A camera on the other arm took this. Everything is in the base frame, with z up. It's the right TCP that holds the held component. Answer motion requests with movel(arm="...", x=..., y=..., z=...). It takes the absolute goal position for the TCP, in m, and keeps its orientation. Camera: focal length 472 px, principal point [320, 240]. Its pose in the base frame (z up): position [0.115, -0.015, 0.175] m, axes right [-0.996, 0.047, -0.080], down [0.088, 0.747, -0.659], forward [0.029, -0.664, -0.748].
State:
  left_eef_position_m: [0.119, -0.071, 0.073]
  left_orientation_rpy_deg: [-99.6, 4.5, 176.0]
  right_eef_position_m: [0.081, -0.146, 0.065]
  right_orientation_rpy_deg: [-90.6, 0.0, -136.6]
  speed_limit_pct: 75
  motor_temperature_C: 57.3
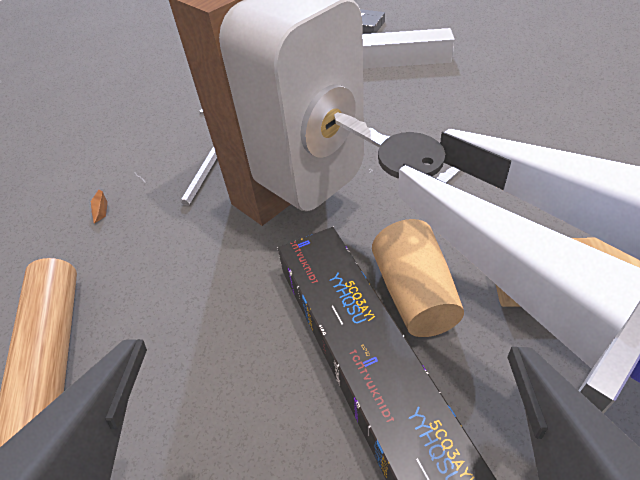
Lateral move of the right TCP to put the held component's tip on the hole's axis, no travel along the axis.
movel(arm="right", x=0.083, y=-0.144, z=0.062)
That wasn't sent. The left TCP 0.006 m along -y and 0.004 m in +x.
movel(arm="left", x=0.123, y=-0.077, z=0.073)
